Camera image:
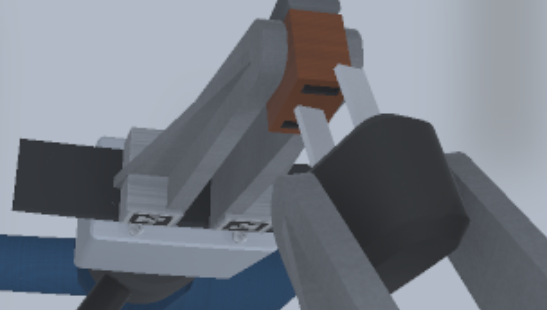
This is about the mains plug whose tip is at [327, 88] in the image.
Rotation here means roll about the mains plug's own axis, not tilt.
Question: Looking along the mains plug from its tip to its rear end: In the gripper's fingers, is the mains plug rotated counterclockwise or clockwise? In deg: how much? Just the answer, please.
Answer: 24° counterclockwise

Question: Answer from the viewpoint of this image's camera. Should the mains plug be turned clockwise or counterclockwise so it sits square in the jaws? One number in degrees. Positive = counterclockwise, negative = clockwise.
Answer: +24
